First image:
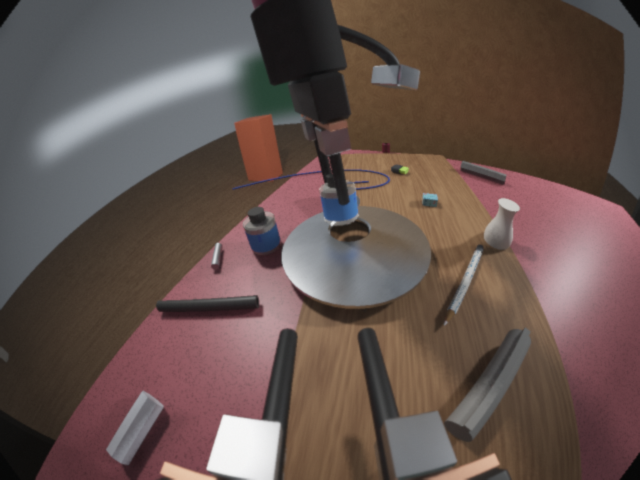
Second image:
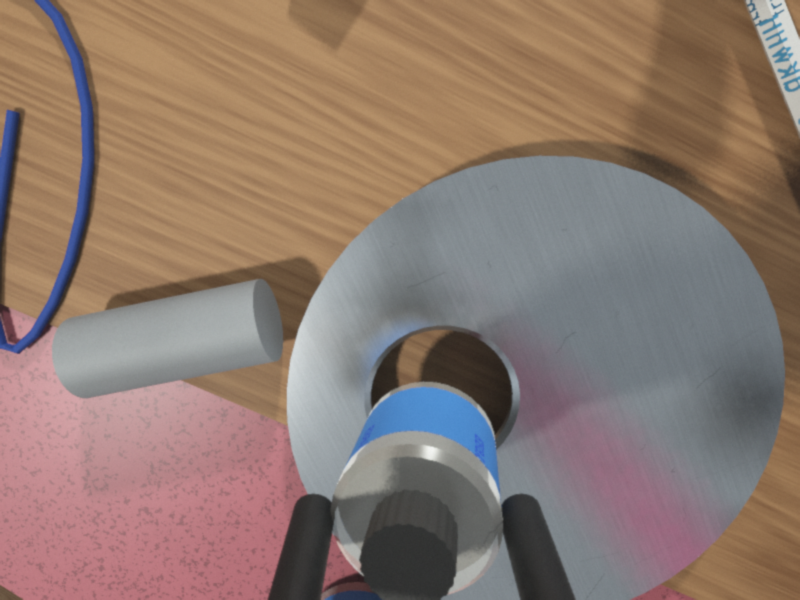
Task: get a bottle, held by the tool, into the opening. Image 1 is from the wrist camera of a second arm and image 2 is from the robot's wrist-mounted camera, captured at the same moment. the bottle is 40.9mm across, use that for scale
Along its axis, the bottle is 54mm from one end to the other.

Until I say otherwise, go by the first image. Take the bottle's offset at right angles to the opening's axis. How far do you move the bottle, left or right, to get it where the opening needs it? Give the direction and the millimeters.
8.8 mm right
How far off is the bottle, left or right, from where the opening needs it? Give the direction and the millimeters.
8.8 mm left
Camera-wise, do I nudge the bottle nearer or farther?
nearer
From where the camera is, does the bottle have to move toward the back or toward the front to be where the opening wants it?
front
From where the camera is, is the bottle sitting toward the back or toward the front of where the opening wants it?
back
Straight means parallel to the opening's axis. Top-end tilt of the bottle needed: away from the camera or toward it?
The top end needs tilting 7° toward the camera.
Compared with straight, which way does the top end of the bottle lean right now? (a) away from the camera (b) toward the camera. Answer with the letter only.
a
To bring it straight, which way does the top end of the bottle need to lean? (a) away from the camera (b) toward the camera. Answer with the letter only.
b
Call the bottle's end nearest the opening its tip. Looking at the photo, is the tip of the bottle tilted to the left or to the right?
To the right.
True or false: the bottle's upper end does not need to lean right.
false
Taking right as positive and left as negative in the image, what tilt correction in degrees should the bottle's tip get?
-3°
